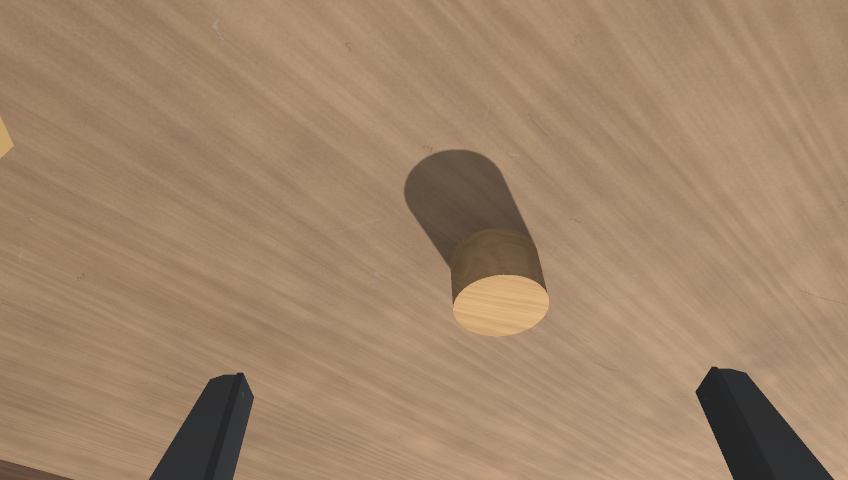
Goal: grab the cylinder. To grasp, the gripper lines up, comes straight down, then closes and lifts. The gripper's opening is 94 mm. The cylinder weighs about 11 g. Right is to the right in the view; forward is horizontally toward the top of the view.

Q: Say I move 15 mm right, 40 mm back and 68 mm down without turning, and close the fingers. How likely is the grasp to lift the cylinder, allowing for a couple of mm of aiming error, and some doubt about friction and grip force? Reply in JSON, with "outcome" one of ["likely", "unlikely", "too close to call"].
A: {"outcome": "likely"}

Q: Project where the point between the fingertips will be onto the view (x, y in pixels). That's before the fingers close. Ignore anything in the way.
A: (494, 275)
